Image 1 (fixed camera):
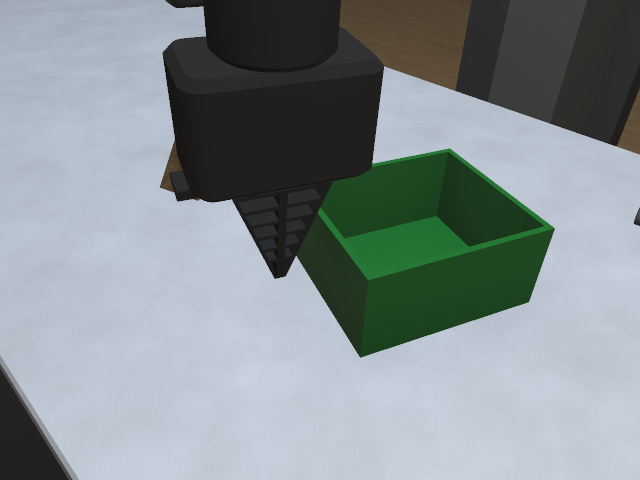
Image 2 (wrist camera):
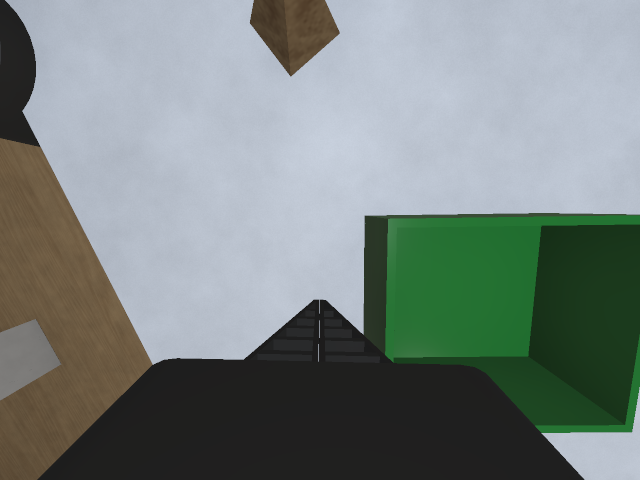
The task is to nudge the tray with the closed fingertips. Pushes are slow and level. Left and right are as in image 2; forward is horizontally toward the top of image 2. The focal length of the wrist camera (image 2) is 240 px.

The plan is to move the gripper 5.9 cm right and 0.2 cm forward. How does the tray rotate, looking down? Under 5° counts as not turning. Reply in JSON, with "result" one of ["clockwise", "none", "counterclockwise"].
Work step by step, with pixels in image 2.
The push goes from [319, 313] to [424, 310].
In image 2, it goes mostly right.
The center of mass is at [469, 301]. Projected to the push's height, it's at [483, 310].
The push's line passes through the center of mass.
Pushing right, through the center of mass, slides it with almost no turn.
Answer: {"result": "none"}

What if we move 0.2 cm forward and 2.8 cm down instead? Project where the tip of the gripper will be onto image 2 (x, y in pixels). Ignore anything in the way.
[319, 292]

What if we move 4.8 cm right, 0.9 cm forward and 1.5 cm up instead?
[415, 308]

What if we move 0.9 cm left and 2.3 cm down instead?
[306, 298]
